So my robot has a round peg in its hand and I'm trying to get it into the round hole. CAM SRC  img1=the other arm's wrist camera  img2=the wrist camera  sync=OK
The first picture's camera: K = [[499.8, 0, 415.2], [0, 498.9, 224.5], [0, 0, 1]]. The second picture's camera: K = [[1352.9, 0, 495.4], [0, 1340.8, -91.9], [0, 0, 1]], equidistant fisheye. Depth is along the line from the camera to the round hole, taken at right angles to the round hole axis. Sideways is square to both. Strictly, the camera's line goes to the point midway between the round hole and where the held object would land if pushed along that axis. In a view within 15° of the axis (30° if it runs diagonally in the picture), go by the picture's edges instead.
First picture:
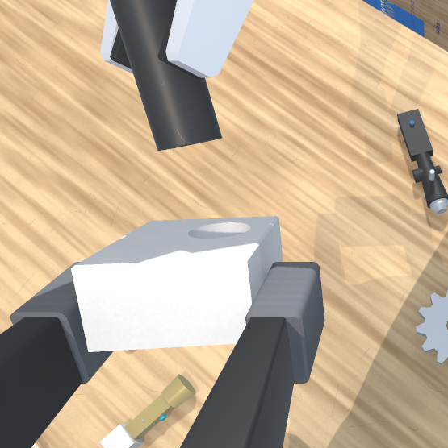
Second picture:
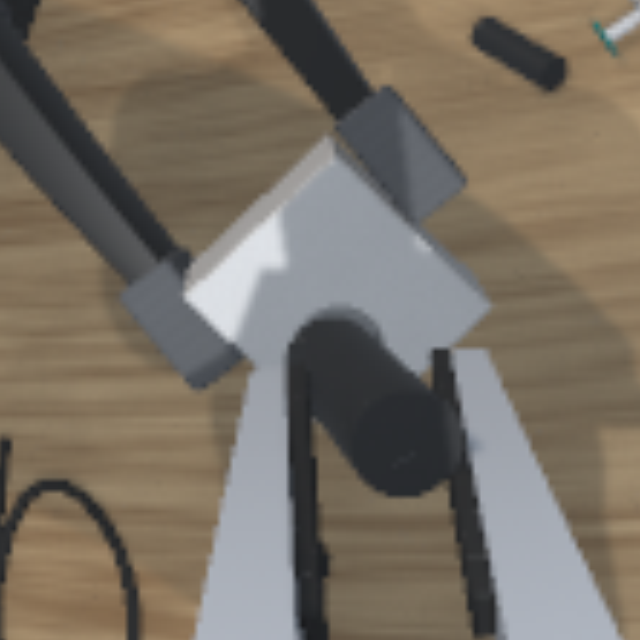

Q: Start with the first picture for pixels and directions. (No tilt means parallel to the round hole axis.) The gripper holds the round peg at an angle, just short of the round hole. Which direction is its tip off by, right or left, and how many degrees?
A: Right, 8.9 degrees
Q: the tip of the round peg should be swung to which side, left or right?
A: left
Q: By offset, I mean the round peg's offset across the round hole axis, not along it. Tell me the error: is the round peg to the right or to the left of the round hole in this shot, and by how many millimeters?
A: To the left, 3.3 millimeters
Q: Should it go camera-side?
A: No.
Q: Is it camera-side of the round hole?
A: Yes.
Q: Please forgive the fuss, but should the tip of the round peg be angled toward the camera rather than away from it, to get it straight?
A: No
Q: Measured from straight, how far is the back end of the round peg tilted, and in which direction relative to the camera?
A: 6.4°, away from the camera
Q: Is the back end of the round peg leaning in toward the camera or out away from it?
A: away
